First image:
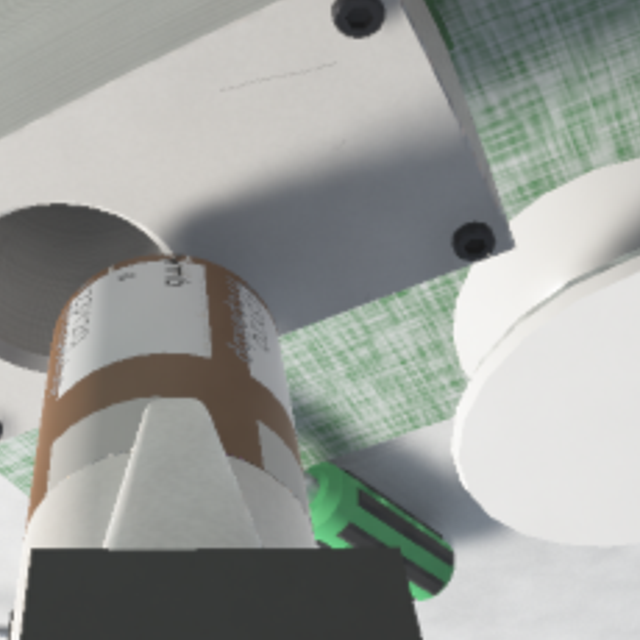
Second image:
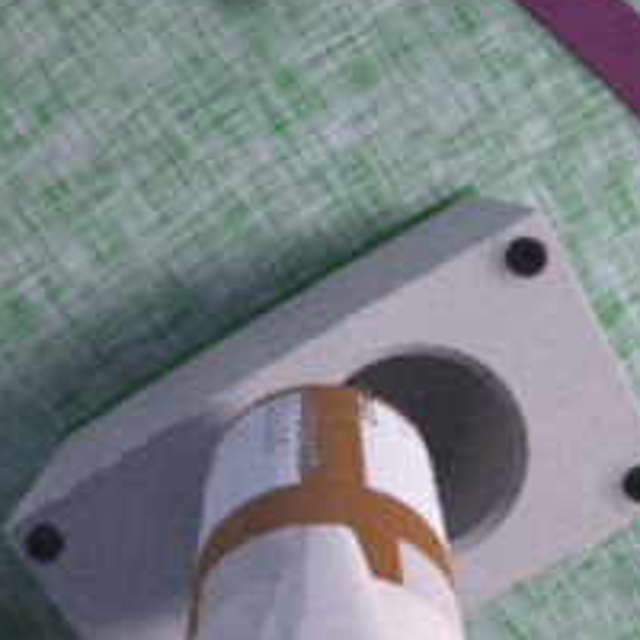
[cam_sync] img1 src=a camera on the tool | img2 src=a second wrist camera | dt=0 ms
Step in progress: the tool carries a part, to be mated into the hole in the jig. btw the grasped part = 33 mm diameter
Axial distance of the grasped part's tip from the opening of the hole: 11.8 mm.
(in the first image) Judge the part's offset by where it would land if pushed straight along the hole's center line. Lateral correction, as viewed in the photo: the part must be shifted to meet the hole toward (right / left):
Left

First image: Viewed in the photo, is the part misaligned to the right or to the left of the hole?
Right

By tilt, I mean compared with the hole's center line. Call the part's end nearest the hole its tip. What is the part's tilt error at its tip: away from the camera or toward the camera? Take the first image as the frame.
The tip is off by 15° away from the camera.

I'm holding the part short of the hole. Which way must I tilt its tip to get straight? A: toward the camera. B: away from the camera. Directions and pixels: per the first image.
A
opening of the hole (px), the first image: (64, 295)
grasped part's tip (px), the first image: (165, 353)
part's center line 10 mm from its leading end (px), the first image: (166, 393)
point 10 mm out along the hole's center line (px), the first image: (59, 343)
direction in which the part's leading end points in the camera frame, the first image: [0.00, -0.59, 0.81]
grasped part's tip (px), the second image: (320, 481)
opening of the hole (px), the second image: (414, 458)
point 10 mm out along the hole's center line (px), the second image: (423, 477)
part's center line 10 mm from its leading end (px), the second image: (321, 520)
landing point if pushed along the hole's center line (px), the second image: (317, 458)
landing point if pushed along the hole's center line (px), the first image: (166, 296)

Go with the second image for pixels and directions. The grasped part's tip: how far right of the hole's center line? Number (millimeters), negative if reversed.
-15

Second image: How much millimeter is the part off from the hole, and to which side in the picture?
15 mm to the left
